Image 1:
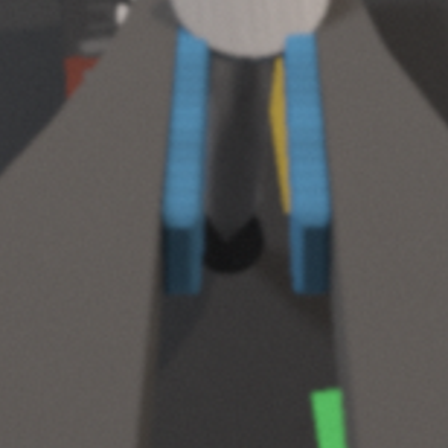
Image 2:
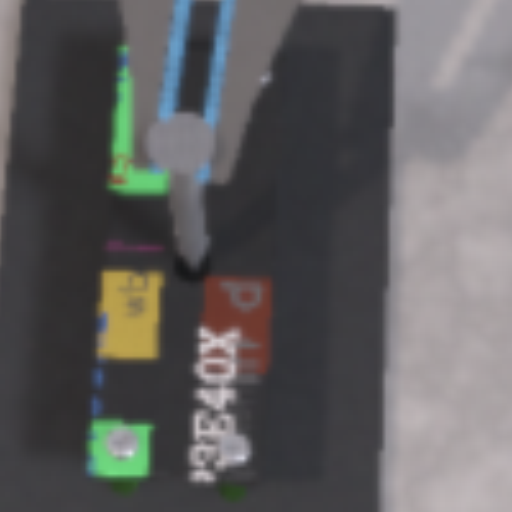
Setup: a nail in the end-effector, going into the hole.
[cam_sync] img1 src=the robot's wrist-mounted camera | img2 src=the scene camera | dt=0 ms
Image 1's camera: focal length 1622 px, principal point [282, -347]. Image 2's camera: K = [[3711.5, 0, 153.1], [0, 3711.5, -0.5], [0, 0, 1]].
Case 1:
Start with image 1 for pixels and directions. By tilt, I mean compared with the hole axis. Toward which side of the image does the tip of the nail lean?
Left
